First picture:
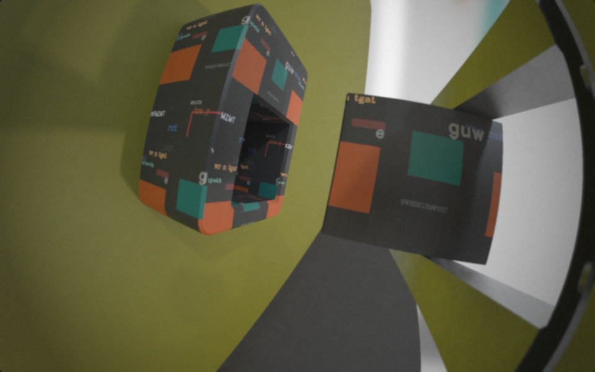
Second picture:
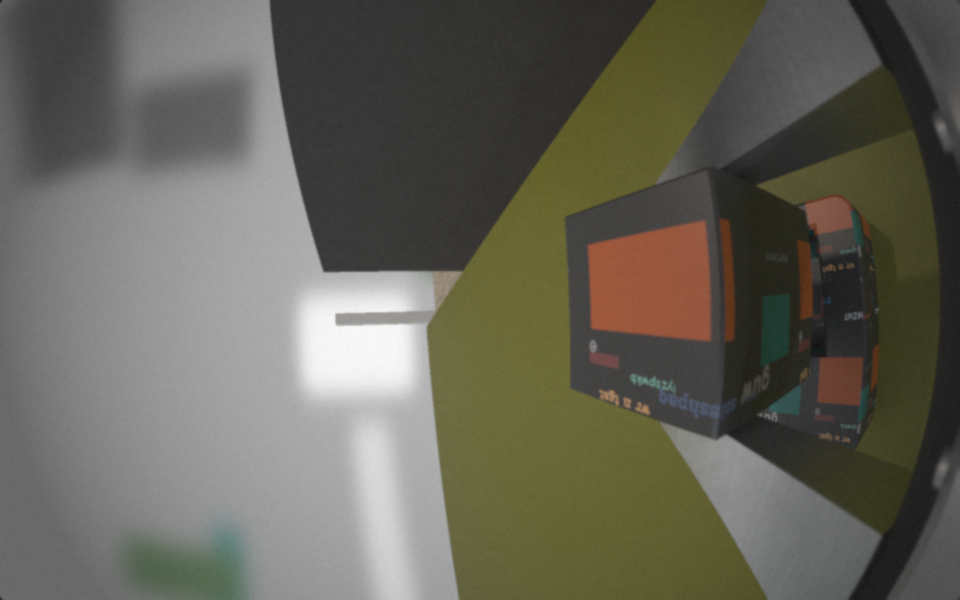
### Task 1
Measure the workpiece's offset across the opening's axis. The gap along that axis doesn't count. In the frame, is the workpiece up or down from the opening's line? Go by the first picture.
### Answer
It's up from the line in the frame.
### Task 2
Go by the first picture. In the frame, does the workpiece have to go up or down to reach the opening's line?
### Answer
It has to go down in the frame.
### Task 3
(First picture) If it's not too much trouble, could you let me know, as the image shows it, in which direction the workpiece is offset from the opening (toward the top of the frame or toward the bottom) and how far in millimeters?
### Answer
Toward the top of the frame, 0.8 mm
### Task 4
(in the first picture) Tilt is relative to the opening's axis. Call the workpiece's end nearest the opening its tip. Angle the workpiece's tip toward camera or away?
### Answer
toward
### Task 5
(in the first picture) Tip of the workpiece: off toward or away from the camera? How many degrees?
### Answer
Away, 1.6°
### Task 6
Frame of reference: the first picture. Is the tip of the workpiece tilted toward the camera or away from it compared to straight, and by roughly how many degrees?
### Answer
Away from the camera, 1.6°
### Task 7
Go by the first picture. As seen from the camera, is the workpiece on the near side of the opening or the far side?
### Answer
near
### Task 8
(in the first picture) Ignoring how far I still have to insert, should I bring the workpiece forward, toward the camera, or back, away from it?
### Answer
I should bring it back.
